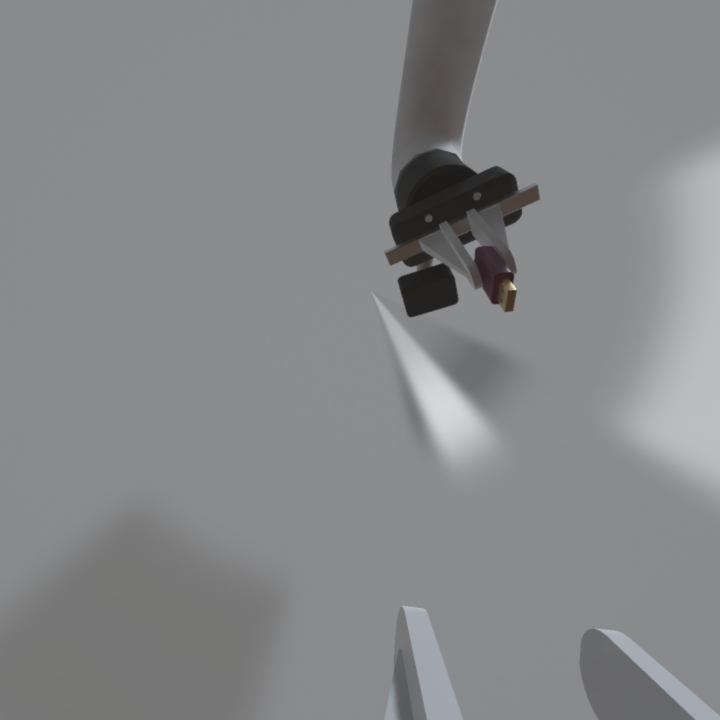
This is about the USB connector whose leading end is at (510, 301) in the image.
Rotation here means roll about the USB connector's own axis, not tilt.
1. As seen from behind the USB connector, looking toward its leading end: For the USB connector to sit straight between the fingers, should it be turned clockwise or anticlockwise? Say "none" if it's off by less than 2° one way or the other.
clockwise

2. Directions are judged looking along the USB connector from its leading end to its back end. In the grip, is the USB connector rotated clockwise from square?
yes
